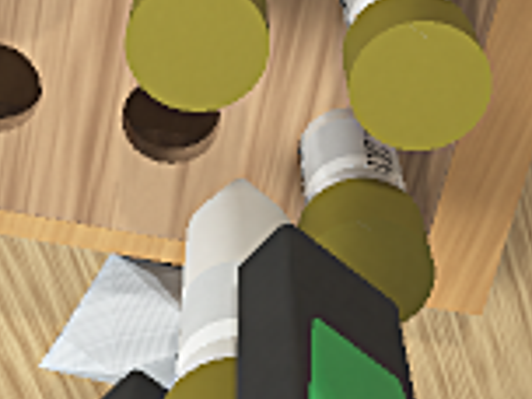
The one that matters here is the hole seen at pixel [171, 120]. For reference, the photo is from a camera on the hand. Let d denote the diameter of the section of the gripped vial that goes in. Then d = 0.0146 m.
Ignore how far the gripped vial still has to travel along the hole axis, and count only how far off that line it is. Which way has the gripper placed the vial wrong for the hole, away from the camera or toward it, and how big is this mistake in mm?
Away from the camera, 5 mm.
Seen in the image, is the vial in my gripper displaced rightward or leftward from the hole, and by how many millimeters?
Rightward, 11 mm
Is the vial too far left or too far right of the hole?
right
